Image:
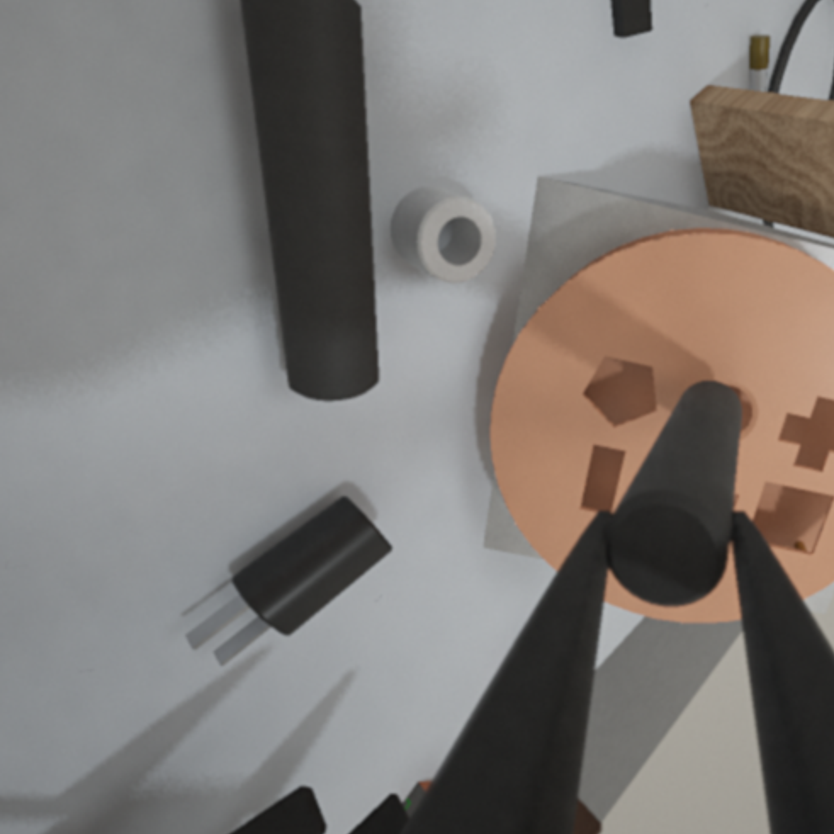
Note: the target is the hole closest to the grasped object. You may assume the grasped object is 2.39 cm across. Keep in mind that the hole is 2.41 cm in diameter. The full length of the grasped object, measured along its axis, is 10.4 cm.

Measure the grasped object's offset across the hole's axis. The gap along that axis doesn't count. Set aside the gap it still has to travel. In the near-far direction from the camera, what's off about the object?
It's too near the camera.
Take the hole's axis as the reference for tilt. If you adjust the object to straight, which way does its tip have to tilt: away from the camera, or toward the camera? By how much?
Toward the camera, 9.8 degrees
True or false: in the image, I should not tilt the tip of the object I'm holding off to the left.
False
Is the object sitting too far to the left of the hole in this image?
Yes
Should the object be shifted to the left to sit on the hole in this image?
No
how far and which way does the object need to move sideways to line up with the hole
4.4 mm right
